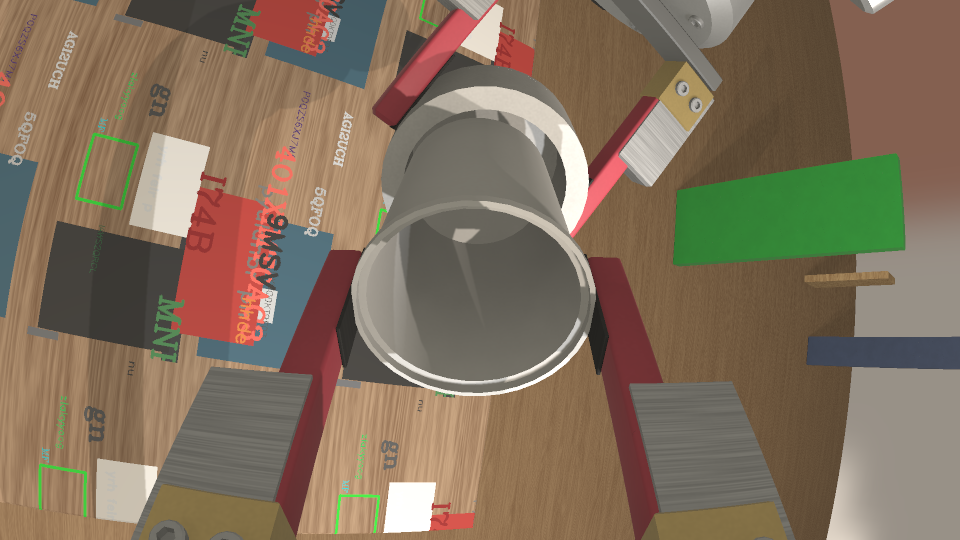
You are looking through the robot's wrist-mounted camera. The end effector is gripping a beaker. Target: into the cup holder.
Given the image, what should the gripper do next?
It's lined up and straight, so guide it straight in.
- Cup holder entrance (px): (484, 187)
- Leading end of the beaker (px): (477, 184)
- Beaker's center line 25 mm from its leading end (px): (475, 231)
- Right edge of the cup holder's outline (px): (565, 189)
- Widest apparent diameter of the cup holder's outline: 162 px
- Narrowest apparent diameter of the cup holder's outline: 146 px
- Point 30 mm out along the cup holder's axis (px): (484, 245)
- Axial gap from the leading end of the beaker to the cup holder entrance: 0.15 cm
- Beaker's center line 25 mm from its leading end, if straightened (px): (475, 231)
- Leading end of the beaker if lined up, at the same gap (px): (484, 189)
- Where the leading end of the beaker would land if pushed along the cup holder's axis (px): (477, 182)
